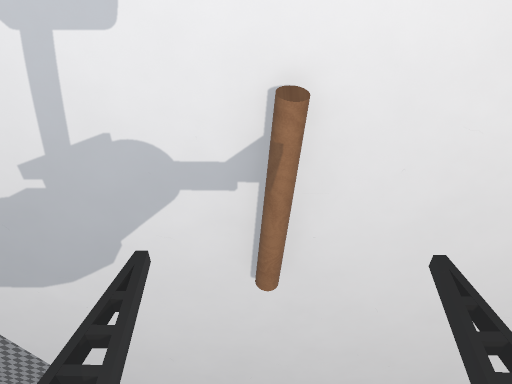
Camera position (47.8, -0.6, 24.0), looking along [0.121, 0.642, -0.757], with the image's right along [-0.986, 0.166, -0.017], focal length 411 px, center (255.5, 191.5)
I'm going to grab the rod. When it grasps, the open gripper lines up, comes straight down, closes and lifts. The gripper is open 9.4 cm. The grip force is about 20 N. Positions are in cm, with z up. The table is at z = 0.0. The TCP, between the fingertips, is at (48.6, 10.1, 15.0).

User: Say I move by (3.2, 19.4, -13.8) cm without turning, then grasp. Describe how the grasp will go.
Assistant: It's held firmly, and lifts cleanly.

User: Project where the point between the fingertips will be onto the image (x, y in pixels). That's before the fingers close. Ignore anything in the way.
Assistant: (271, 282)
